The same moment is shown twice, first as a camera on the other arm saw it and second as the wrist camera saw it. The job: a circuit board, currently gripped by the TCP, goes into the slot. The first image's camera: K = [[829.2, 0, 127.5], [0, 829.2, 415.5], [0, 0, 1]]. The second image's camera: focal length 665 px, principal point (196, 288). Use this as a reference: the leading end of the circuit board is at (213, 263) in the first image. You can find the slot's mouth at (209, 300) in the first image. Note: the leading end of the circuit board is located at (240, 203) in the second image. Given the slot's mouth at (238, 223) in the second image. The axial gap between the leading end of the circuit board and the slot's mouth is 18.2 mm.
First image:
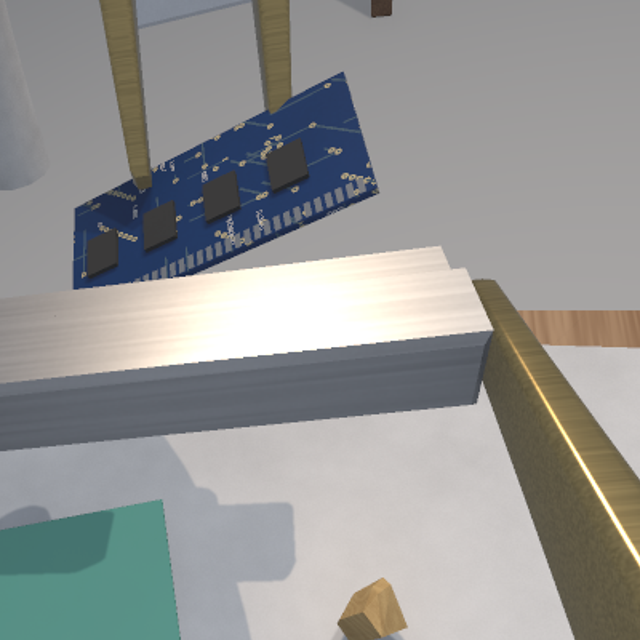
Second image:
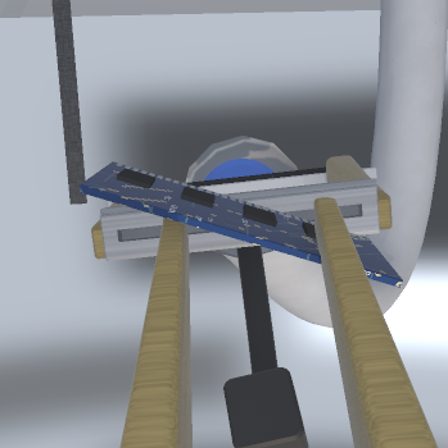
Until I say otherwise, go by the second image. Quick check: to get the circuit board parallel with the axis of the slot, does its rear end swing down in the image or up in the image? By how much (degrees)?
8° up

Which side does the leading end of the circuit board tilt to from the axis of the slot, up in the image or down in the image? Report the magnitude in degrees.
8° up

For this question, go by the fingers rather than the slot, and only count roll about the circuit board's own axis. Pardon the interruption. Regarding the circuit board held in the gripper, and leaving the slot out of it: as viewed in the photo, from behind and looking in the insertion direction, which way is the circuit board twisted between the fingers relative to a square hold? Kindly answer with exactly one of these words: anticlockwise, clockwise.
clockwise

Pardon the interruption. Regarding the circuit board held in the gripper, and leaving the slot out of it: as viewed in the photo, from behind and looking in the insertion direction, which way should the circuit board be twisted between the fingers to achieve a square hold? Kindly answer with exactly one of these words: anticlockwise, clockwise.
anticlockwise

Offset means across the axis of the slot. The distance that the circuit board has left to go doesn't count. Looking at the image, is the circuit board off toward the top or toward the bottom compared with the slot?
It's off toward the top of the image.

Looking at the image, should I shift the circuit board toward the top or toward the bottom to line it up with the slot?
Shift it toward the bottom of the image.

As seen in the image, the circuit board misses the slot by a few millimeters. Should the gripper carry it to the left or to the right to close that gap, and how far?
To the left, 1 mm

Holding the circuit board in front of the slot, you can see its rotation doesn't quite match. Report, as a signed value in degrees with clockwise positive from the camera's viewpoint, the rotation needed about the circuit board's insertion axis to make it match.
-23 degrees

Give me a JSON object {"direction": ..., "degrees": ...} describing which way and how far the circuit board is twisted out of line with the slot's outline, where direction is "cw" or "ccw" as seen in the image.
{"direction": "cw", "degrees": 23}
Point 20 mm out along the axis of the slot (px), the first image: (202, 232)
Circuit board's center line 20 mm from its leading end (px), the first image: (205, 193)
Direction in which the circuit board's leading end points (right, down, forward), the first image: [0.02, 0.82, -0.57]
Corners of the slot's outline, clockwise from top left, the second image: (116, 229), (361, 203), (362, 216), (118, 242)
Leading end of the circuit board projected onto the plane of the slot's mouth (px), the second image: (241, 199)
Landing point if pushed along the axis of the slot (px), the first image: (220, 326)

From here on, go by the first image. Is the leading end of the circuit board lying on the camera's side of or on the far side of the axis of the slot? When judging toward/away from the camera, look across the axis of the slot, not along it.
Far side

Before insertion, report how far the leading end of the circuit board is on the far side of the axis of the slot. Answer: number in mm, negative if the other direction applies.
+6
